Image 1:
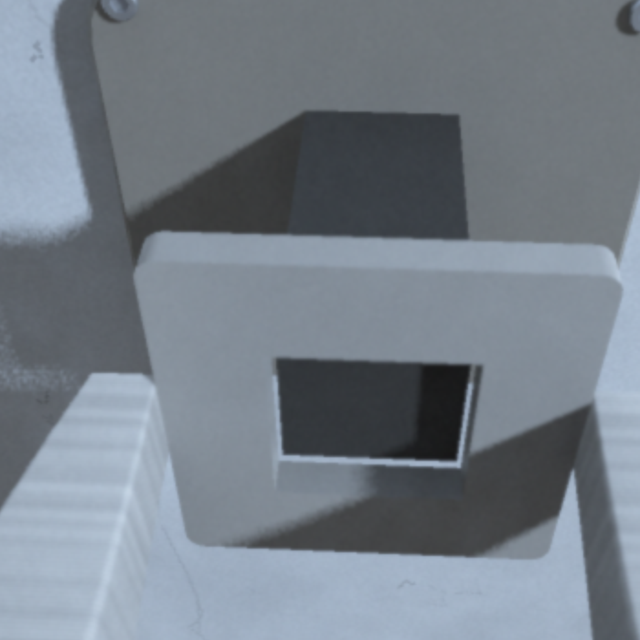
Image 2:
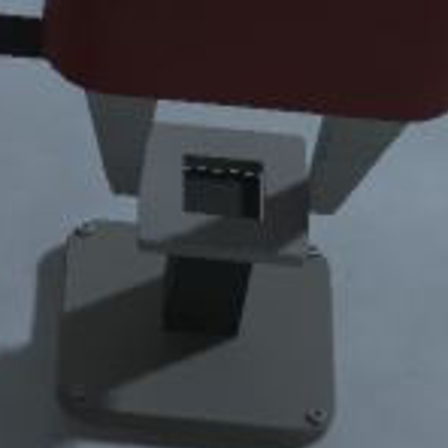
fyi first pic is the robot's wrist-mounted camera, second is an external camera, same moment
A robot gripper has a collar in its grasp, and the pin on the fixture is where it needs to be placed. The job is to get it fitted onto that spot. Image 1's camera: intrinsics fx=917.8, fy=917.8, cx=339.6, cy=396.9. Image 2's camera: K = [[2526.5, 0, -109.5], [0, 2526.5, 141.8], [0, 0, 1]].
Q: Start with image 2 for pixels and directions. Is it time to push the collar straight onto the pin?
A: Yes. It's lined up and straight, so guide it straight on.
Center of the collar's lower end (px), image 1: [371, 401]
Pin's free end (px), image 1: [371, 397]
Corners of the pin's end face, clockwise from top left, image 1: [273, 323], [476, 331], [457, 461], [282, 455]
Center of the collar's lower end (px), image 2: [221, 199]
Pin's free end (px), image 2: [221, 198]
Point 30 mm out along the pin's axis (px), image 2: [237, 117]
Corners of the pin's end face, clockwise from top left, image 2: [183, 167], [259, 174], [260, 230], [182, 222]
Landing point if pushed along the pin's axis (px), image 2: [221, 199]
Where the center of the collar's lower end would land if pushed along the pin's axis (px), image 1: [371, 400]
